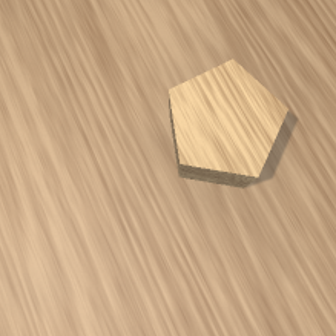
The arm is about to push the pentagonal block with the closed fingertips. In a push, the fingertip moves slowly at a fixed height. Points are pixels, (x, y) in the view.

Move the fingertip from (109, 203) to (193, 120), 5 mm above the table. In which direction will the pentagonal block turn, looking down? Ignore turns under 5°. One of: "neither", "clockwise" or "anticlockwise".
clockwise
